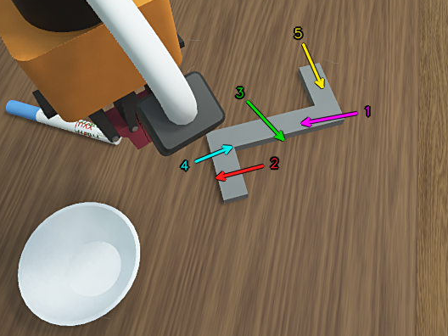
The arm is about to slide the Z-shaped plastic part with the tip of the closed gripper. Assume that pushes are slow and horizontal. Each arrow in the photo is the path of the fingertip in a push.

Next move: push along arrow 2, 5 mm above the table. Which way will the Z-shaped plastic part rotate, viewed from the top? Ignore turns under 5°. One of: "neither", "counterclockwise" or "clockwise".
clockwise

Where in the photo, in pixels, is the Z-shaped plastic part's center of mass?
(275, 128)

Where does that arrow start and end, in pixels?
From (262, 165) to (217, 177)
